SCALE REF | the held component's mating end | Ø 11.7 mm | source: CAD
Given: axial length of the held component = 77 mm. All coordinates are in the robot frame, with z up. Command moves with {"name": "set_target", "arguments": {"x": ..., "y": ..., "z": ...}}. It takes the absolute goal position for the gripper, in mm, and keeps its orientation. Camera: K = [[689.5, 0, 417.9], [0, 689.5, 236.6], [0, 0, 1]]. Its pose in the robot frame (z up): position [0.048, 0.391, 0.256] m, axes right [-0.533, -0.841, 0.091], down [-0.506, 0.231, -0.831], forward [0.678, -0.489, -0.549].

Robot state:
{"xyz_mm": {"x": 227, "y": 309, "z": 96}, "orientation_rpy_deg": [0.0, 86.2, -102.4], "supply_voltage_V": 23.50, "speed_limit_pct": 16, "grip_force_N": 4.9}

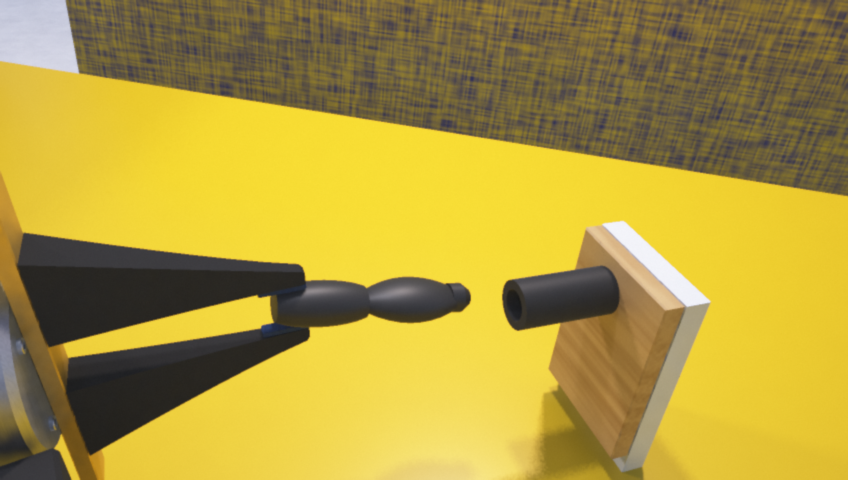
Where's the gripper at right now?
{"x": 227, "y": 309, "z": 96}

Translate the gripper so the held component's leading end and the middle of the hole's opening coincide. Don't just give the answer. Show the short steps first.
Now at {"x": 227, "y": 309, "z": 96}
Move by {"x": -7, "y": -20, "z": -6}
x: 227 - 7 = 220
y: 309 - 20 = 289
z: 96 - 6 = 90
So: {"name": "set_target", "arguments": {"x": 220, "y": 289, "z": 90}}

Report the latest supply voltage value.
23.50 V
